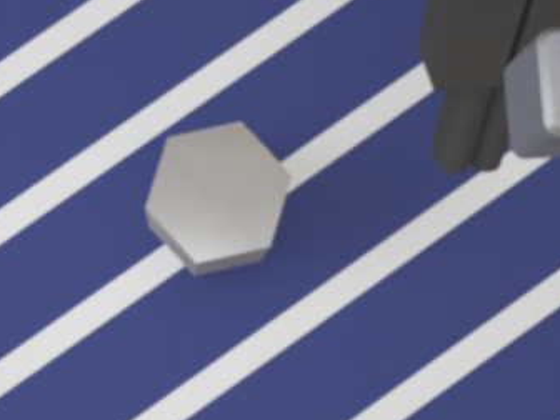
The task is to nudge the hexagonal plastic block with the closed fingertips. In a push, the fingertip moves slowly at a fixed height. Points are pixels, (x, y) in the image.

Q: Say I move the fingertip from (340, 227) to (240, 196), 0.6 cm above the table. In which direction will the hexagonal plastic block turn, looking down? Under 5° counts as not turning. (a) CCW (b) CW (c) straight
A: a

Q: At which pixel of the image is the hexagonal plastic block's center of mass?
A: (216, 202)

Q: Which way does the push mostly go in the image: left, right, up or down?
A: left
